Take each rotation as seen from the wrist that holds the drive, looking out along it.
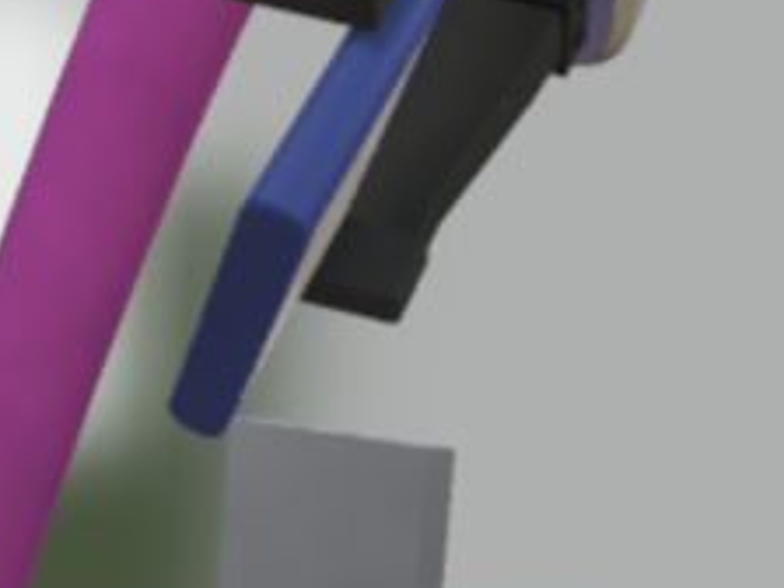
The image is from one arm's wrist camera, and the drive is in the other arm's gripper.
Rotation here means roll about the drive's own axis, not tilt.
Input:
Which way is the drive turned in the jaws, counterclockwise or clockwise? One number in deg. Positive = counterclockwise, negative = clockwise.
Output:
22
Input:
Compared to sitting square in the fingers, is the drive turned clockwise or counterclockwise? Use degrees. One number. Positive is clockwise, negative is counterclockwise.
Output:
-22
